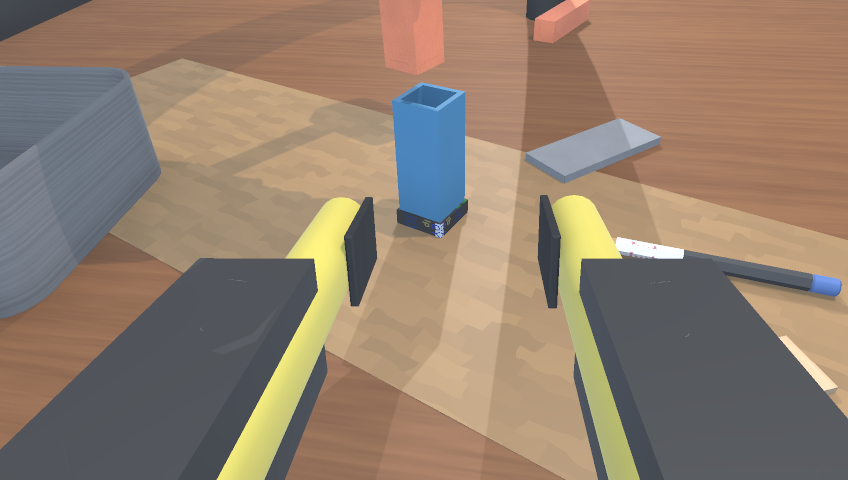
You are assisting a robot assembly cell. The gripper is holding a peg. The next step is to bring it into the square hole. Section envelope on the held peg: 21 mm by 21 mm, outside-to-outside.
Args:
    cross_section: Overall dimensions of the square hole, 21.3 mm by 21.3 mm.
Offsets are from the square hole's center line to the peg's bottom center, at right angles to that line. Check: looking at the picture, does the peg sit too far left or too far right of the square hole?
Too far left
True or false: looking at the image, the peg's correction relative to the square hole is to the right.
True
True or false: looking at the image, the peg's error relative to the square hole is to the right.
False
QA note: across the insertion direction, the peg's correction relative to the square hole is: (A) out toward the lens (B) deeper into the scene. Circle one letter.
A
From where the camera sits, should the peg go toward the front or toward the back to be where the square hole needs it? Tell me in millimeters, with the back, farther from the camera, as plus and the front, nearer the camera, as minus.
-3.4 mm
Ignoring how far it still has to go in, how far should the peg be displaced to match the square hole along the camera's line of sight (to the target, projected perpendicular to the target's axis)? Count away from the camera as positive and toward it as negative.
-3.4 mm
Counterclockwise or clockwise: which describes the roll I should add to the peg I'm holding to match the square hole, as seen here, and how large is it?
Counterclockwise, 7°.
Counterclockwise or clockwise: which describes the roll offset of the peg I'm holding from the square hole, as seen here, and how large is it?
Clockwise, 7°.
